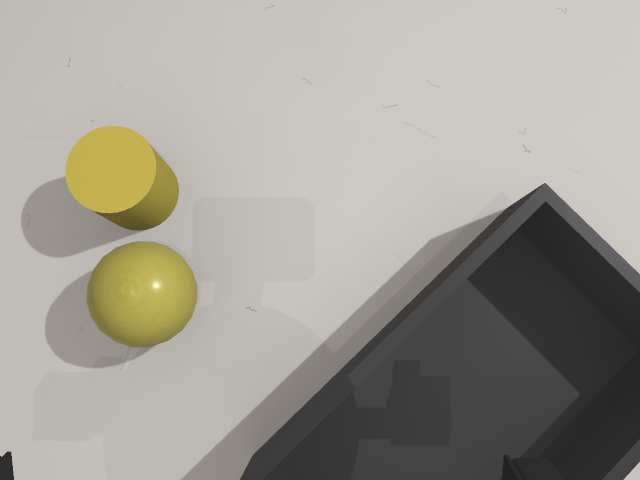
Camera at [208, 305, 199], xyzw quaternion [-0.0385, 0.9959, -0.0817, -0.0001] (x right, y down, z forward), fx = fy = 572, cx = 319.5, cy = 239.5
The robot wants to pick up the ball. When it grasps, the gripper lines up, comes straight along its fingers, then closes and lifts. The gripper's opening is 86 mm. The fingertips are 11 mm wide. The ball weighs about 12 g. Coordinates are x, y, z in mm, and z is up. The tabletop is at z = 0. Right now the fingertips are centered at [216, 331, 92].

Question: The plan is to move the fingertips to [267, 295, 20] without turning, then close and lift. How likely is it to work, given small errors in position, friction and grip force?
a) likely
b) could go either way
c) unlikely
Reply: a

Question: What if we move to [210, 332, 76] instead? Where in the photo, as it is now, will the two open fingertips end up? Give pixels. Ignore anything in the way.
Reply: [87, 465] and [506, 467]

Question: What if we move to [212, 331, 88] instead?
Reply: [50, 475] and [518, 477]

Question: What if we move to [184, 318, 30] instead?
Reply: [245, 385] and [543, 386]

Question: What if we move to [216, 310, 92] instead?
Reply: [33, 355] and [504, 358]
